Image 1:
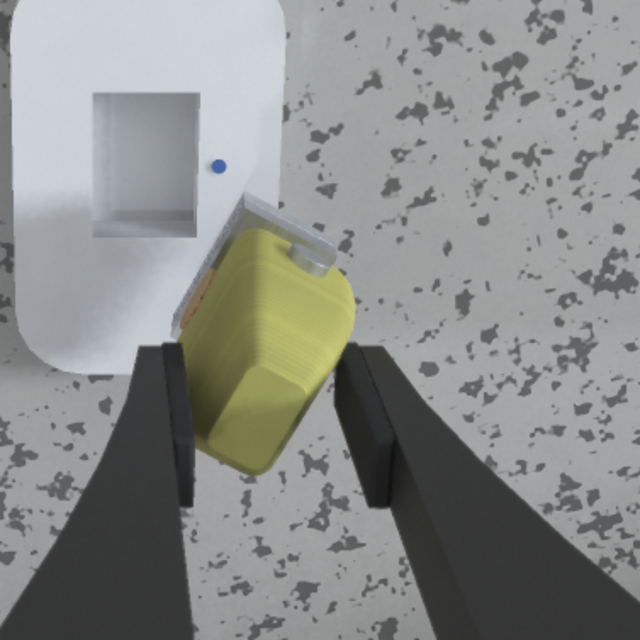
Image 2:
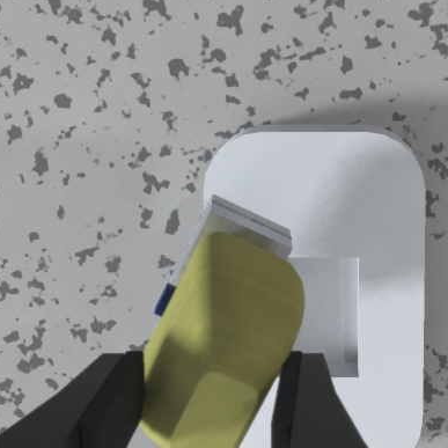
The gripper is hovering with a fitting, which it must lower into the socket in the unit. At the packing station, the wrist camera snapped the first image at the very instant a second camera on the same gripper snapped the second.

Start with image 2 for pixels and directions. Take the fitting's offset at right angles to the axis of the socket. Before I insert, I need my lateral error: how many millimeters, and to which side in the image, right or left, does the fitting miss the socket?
16 mm, left

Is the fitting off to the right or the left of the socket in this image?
The left

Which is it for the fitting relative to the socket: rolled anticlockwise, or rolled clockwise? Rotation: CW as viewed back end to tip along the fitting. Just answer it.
clockwise

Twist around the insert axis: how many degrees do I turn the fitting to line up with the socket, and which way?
27°, counterclockwise

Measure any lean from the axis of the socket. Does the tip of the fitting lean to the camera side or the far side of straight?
It leans to the camera side, by 3°.

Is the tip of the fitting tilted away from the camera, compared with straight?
No

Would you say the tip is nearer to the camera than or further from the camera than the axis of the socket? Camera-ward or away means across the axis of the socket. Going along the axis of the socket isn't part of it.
nearer

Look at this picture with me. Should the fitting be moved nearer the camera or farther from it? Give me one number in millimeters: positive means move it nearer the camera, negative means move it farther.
-8 mm

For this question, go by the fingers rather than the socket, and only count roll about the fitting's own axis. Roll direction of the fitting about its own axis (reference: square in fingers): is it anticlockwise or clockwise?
clockwise

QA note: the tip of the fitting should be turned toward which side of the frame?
Right

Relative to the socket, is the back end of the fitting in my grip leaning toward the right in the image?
Yes
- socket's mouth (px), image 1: (145, 166)
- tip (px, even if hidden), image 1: (251, 274)
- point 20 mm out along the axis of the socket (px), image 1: (151, 215)
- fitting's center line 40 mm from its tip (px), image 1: (255, 384)
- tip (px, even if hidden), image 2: (223, 264)
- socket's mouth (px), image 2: (315, 317)
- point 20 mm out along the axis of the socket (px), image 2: (311, 360)
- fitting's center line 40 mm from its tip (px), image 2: (216, 380)
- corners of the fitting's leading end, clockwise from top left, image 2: (213, 195), (286, 229), (233, 330), (161, 298)
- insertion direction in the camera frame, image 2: [0.00, -0.15, 0.99]
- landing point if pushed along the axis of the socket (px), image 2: (231, 248)
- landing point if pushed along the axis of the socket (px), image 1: (244, 247)
